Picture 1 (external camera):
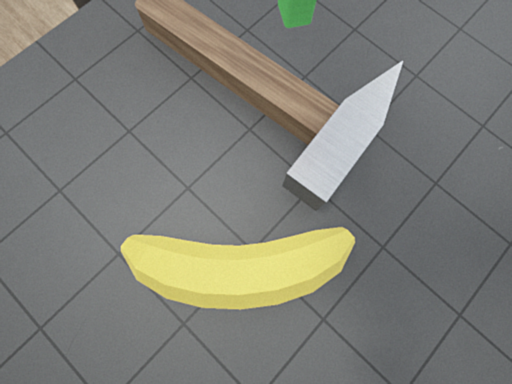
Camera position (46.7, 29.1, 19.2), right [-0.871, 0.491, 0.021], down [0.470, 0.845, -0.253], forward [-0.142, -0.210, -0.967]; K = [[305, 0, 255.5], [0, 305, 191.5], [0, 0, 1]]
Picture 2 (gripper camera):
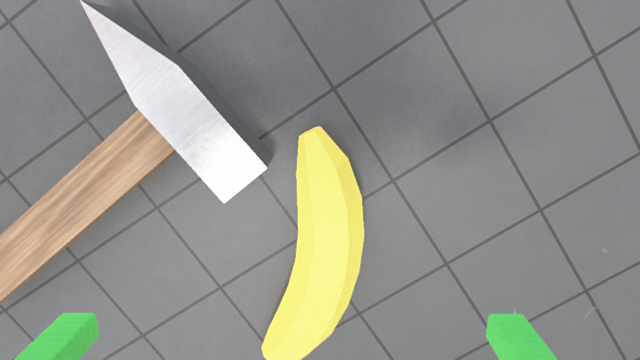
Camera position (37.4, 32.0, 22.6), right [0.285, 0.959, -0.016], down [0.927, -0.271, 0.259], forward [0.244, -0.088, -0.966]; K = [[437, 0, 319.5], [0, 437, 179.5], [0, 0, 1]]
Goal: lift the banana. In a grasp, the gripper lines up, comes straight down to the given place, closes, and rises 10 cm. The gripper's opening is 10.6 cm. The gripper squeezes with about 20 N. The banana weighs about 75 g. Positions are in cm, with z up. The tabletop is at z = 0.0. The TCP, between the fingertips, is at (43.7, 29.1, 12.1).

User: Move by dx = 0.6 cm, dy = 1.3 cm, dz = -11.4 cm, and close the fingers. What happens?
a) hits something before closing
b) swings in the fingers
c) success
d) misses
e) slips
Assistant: c

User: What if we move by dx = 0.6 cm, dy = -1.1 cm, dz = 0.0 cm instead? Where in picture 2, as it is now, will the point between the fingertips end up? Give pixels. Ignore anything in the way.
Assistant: (259, 354)

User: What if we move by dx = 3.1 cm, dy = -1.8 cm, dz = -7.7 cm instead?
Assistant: (287, 294)

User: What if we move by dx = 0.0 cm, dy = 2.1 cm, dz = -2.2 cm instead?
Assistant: (360, 268)

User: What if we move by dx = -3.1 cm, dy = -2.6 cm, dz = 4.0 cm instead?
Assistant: (75, 341)

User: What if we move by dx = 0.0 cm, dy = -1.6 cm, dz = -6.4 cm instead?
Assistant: (267, 245)

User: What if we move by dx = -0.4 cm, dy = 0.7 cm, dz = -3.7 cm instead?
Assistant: (313, 250)

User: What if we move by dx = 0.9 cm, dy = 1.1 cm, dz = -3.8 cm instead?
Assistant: (334, 278)
